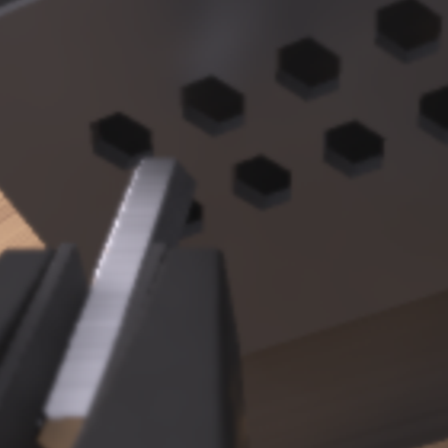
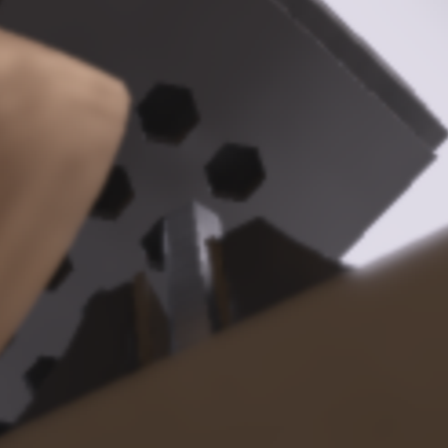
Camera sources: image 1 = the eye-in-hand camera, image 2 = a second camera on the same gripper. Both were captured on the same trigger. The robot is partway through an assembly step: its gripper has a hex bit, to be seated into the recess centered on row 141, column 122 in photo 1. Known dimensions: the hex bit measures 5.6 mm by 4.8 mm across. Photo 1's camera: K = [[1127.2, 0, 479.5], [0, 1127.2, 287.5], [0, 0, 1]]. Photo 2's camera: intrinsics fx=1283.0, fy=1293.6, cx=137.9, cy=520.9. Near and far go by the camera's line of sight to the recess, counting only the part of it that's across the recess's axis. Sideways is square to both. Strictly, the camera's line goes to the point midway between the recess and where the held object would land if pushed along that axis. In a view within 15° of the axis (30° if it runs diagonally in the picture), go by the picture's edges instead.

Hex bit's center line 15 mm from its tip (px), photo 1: [127, 291]
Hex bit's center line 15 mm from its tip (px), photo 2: [198, 296]
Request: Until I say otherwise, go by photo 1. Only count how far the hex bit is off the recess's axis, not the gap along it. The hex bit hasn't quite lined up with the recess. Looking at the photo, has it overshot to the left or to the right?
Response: It has overshot to the right.
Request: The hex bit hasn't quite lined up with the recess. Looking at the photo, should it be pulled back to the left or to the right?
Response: It should be pulled back to the left.
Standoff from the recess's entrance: 7 mm
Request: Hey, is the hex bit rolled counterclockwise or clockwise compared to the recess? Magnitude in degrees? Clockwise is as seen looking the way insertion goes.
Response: Clockwise, 23°
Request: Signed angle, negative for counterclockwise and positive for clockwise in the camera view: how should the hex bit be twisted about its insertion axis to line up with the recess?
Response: -23°
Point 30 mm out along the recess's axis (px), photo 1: [7, 366]
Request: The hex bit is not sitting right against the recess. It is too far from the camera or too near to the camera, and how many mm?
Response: Too near to the camera, by 3 mm.
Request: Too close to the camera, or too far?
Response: Too close.
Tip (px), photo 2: [191, 228]
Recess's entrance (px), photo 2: [235, 172]
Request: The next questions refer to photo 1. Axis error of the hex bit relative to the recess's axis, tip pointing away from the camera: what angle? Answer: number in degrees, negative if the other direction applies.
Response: 1
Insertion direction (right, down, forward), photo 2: [-0.05, -0.54, 0.84]
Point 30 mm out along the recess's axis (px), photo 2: [279, 297]
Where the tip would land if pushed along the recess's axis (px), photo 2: [184, 202]
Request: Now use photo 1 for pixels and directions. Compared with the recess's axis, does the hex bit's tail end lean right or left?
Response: Right
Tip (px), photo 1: [164, 181]
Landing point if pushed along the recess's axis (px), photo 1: [183, 138]
